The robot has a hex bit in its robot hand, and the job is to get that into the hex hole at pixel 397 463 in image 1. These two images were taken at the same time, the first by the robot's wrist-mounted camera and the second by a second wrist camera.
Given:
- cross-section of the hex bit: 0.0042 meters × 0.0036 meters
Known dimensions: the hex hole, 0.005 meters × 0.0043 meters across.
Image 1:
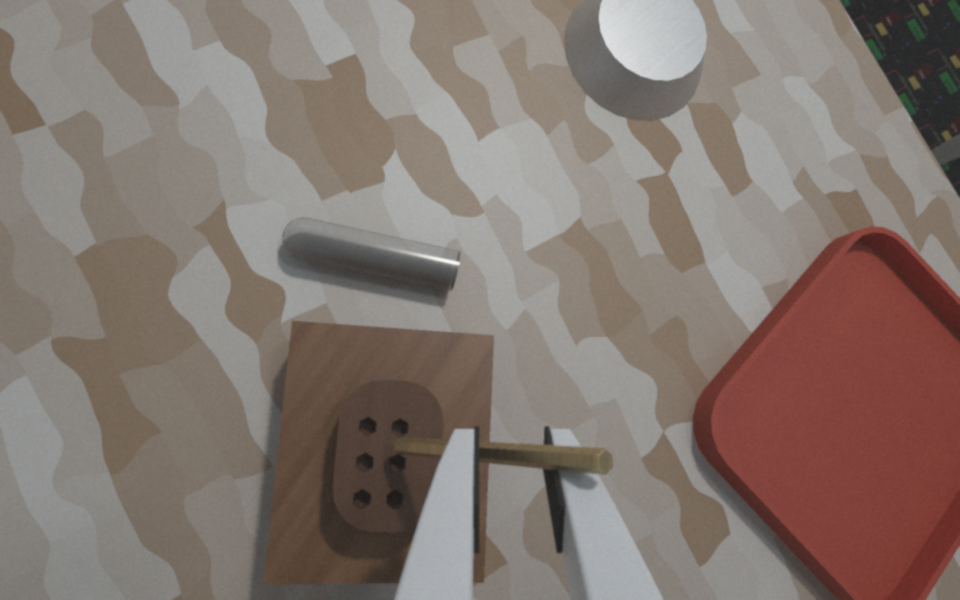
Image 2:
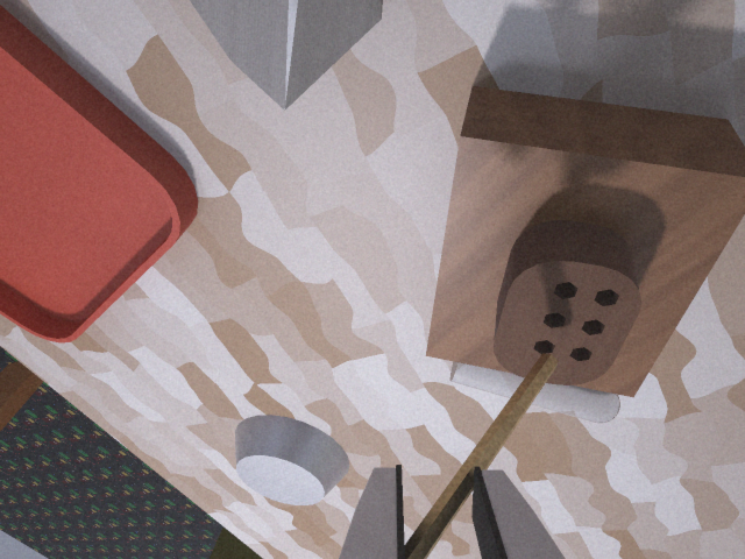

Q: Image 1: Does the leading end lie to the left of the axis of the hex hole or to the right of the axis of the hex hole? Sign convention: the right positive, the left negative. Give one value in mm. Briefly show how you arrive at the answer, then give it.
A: Leading end at [400, 445], hex hole at [397, 463]
Gap along the axis ≈ 7.3 mm
Pushed straight in, it lands at [398, 444]
Its miss has a component of 0.6 px to the right
Scale that way ≈ 3.91 px/mm
Offset = 0.6 / 3.91 = 0.2 mm
=> 0.2
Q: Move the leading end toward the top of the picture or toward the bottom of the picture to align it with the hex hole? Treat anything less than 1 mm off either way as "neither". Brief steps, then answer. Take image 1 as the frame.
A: Leading end at [400, 445], hex hole at [397, 463]
Gap along the axis ≈ 7.3 mm
Pushed straight in, it lands at [398, 444]
Its miss has a component of 19.3 px toward the top of the picture
Scale that way ≈ 4.01 px/mm
Offset = 19.3 / 4.01 = 4.8 mm
=> down
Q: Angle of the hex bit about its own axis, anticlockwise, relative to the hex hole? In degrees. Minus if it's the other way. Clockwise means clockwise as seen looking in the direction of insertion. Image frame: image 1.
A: 3
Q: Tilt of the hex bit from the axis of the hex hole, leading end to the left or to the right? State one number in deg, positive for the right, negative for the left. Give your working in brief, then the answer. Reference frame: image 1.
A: Leading end at [400, 445]
50 mm back along its center line: [537, 456]
If it were straight, that would be at [420, 463]
The difference has a component of 122.1 px to the right
At about 5.7 px/mm, that's 122.1 / 5.7 = 21.4 mm
Its back end leans asin(21.4 / 50) = 25° that way, so its leading end points to the left
=> -25
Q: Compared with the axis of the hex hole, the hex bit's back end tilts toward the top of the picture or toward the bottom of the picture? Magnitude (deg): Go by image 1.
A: 1 degree up
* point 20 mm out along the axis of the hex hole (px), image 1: [402, 471]
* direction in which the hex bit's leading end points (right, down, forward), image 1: [-0.60, 0.16, 0.79]
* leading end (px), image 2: [549, 359]
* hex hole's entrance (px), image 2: [554, 320]
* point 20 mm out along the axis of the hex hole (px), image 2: [556, 393]
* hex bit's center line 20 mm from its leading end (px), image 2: [505, 423]
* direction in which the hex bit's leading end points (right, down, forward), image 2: [0.61, -0.53, 0.59]
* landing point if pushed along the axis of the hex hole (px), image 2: [549, 335]
